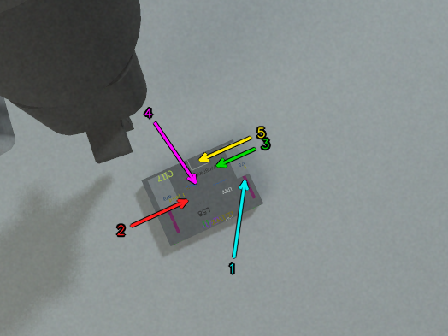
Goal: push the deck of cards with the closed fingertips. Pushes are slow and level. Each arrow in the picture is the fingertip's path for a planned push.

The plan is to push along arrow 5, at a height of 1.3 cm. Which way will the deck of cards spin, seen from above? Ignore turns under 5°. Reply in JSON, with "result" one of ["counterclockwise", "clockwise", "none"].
{"result": "counterclockwise"}
